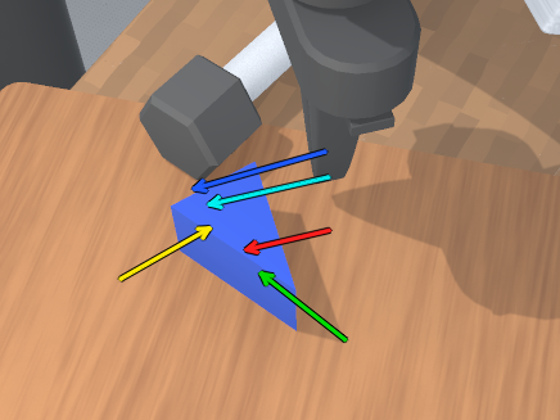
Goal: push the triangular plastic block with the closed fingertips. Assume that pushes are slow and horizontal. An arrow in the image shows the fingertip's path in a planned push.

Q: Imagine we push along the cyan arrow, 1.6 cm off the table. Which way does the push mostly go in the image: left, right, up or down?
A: left

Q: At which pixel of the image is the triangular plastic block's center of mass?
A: [241, 240]

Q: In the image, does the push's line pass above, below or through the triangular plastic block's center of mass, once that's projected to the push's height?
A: Above it

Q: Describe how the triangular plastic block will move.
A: It slides, and turns counterclockwise by about 45° (seen from above).
